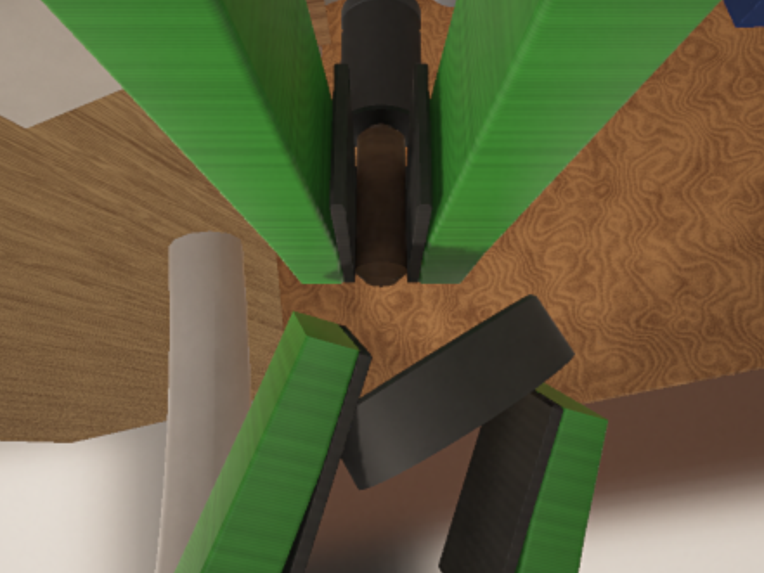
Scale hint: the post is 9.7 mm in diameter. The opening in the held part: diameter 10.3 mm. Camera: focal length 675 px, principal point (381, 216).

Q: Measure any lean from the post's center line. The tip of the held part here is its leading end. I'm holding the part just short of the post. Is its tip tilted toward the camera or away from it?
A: Toward the camera.
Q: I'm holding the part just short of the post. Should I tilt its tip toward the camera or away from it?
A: Away from the camera.
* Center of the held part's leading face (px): (428, 357)
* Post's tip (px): (381, 281)
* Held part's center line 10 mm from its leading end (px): (459, 408)
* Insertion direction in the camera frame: [0.00, -0.91, 0.42]
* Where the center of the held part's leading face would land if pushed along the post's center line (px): (426, 281)
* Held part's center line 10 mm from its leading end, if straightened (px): (430, 416)
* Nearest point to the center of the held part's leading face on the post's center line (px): (381, 357)
